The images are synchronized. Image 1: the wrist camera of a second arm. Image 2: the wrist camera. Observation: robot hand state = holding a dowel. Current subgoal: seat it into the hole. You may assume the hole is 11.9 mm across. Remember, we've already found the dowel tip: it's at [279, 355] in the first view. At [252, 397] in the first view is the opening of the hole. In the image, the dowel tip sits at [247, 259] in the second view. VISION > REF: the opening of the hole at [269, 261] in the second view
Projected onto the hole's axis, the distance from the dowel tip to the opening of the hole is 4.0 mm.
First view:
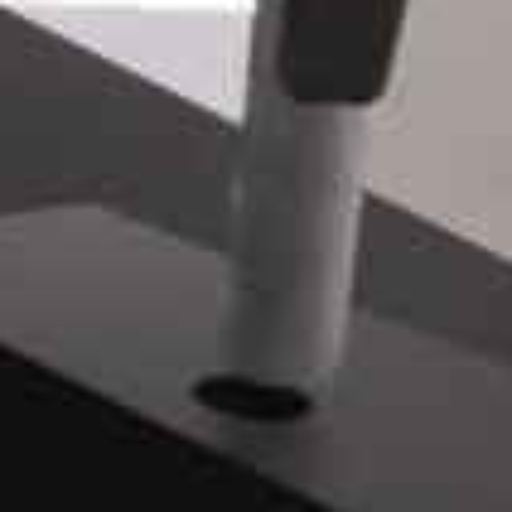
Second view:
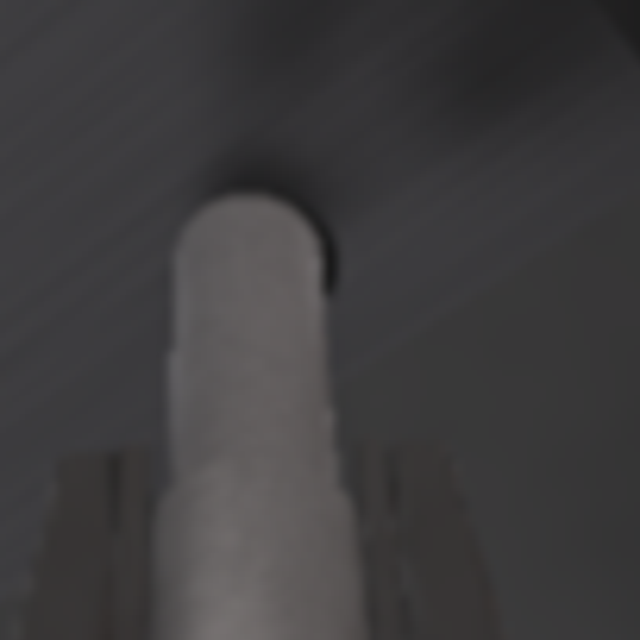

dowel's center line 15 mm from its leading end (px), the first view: [295, 214]
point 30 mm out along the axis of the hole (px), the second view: [208, 453]
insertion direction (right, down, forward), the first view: [-0.09, 0.96, 0.28]
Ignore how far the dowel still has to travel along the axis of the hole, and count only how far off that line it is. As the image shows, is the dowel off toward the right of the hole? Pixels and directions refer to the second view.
No
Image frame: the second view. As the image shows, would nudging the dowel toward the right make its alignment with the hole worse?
No
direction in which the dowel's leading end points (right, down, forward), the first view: [-0.05, 0.90, 0.44]
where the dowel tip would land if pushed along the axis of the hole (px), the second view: [254, 237]
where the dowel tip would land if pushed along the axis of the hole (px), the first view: [273, 394]
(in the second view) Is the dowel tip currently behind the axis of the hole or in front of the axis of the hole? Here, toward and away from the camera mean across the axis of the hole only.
in front
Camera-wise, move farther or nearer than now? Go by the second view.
Farther
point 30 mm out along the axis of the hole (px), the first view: [292, 91]
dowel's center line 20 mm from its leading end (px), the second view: [251, 395]
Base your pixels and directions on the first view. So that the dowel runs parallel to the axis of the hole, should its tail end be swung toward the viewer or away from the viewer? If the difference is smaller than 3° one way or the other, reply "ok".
away
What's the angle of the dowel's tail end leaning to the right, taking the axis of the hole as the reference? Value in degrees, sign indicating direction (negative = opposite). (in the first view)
-0.9
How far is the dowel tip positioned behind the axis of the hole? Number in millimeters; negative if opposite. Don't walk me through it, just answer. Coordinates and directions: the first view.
1.6
